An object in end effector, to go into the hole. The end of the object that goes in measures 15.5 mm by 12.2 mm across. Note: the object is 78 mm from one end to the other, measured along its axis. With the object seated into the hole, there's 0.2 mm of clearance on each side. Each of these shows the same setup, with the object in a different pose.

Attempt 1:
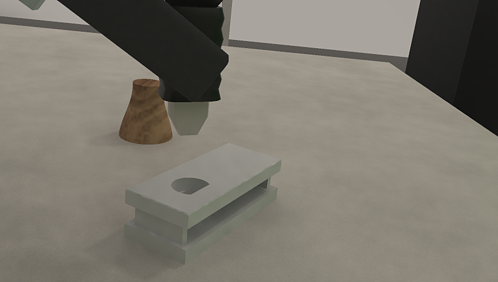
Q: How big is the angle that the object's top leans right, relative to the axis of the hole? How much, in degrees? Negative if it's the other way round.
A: -2

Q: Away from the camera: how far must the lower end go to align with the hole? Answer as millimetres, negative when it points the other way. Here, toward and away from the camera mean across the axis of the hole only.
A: 3

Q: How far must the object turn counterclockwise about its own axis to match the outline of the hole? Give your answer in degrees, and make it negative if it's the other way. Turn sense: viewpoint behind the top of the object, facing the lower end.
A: 40

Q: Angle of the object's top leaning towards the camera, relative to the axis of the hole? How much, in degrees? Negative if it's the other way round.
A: -1

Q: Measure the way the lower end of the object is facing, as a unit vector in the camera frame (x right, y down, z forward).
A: [-0.06, 0.95, 0.32]

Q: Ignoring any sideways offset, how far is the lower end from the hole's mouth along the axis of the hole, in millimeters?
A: 23 mm

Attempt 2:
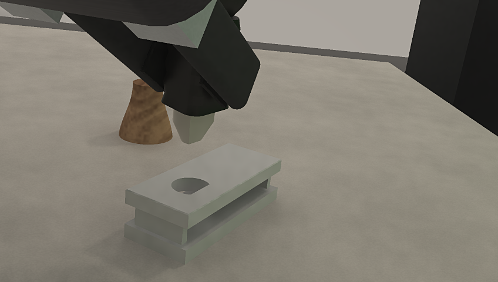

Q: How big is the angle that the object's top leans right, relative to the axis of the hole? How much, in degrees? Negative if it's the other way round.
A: 2

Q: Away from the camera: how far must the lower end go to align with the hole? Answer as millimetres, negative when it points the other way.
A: 6

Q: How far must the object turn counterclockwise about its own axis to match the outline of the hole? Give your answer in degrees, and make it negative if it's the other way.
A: 9

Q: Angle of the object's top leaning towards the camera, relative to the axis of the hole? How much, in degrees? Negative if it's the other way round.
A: 5

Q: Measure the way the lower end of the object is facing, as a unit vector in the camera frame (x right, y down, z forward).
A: [-0.16, 0.90, 0.42]

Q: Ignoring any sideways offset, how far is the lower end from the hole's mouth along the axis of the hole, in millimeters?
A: 22 mm

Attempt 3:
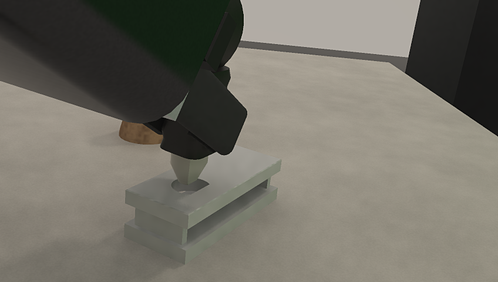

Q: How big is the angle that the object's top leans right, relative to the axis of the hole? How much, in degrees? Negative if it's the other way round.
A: 2

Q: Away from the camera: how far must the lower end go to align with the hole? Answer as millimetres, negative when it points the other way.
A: -2

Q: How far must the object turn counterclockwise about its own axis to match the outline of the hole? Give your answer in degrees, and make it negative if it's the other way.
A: 0

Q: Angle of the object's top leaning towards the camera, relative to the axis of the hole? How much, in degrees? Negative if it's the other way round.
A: 1

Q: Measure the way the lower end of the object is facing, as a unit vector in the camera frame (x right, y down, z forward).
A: [-0.14, 0.92, 0.35]

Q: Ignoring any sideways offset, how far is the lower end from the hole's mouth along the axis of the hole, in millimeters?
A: 1 mm

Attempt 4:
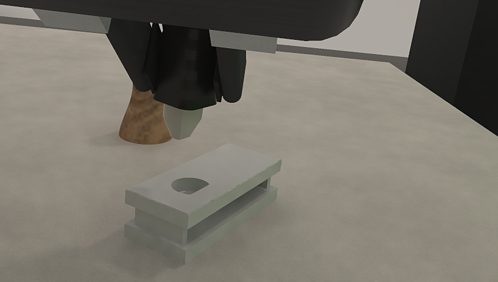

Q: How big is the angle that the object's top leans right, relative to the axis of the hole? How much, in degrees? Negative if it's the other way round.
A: 3

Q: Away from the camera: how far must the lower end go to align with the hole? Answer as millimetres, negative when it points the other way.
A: -3

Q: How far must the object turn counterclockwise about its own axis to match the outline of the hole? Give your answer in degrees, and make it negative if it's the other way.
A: 1

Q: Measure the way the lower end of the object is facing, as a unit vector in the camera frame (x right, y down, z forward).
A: [-0.17, 0.93, 0.34]

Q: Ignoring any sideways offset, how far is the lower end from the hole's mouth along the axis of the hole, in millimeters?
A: 20 mm

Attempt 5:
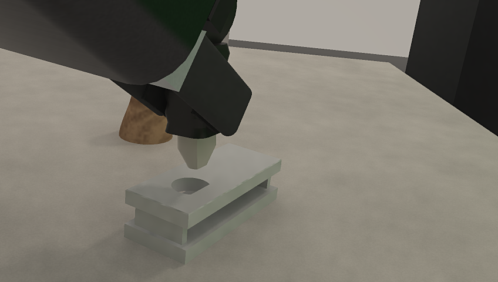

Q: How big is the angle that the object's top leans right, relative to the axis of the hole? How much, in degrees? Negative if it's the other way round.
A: -4

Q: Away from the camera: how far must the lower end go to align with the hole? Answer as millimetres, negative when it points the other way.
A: 2

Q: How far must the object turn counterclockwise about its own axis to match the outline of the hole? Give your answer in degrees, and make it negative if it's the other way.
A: 0

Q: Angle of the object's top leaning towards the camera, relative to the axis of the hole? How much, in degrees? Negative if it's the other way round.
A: -3

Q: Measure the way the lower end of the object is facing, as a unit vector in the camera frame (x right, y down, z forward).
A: [-0.03, 0.96, 0.29]

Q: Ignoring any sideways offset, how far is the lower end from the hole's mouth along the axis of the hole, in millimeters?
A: 10 mm

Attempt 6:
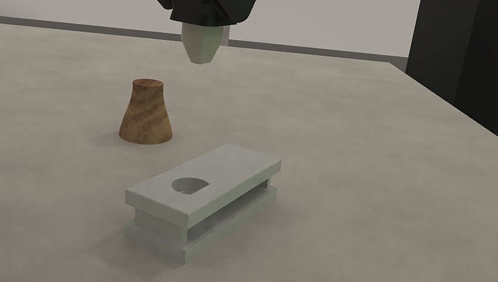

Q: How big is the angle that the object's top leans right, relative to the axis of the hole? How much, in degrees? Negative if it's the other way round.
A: 0

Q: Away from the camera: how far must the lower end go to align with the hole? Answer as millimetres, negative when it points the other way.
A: 0

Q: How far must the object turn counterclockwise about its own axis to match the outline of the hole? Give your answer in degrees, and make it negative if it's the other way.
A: 0

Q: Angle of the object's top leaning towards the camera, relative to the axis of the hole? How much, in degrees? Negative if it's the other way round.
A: 0

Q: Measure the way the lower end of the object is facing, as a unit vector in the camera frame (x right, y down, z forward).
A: [-0.11, 0.93, 0.34]

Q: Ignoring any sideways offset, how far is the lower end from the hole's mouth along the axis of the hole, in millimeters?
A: 50 mm

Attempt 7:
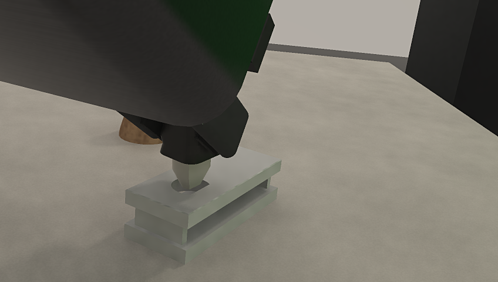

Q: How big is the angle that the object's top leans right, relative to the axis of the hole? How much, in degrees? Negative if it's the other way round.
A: -2

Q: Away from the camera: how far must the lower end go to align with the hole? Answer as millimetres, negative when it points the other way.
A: 0

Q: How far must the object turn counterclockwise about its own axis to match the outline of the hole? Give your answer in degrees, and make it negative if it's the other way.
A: 6

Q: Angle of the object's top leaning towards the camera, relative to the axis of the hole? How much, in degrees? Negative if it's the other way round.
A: 2

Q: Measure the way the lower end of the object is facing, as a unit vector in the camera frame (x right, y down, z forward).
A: [-0.08, 0.92, 0.38]

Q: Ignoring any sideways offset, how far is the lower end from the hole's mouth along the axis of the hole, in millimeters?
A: 0 mm

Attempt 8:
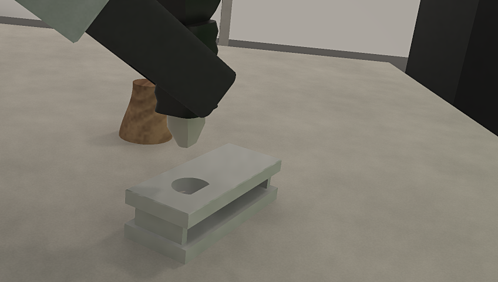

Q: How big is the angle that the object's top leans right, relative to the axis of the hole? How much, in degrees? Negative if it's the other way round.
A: -5

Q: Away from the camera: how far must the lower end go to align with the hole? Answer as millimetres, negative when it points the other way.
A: -2

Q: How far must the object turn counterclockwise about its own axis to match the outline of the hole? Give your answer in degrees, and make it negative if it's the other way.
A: -4

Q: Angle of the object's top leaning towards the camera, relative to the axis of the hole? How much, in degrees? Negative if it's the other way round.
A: 1

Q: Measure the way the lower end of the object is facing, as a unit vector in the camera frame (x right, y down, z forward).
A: [-0.03, 0.93, 0.37]

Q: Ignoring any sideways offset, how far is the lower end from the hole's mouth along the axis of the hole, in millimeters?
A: 17 mm
